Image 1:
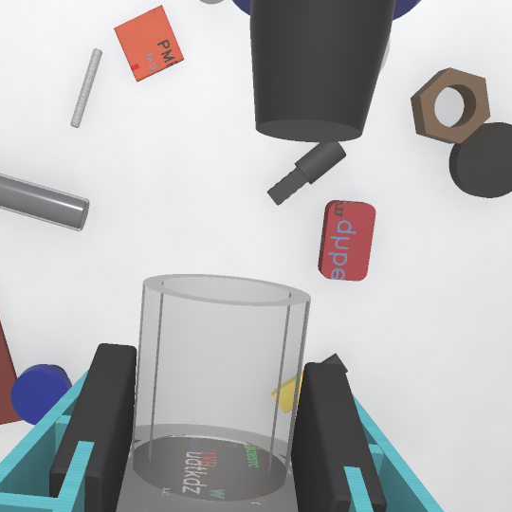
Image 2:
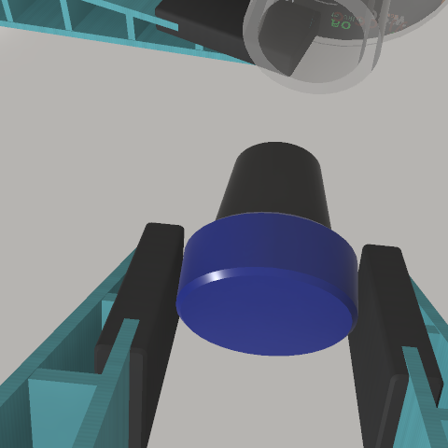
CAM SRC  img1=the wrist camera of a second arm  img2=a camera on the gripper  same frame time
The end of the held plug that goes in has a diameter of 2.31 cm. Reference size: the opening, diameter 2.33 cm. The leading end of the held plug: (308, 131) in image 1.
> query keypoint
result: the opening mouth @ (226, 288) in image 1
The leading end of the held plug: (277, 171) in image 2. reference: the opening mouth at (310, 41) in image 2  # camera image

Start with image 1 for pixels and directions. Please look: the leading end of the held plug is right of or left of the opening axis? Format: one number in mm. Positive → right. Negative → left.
11.1

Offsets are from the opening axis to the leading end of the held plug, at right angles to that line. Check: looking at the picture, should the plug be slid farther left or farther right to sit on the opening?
Farther left

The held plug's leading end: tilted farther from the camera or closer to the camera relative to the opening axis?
closer

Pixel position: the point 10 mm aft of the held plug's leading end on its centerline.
(314, 70)

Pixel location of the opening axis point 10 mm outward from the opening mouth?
(232, 232)

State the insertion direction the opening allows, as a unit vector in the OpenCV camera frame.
[-0.08, 0.97, 0.25]

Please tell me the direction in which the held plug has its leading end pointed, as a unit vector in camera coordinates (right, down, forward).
[-0.09, 0.99, 0.10]

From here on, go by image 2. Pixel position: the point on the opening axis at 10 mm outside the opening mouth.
(301, 72)

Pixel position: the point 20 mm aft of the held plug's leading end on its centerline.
(271, 252)

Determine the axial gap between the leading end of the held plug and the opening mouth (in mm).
27.9

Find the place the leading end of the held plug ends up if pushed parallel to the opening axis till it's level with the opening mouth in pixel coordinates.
(303, 79)

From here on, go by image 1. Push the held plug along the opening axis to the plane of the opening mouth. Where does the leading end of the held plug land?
(288, 294)
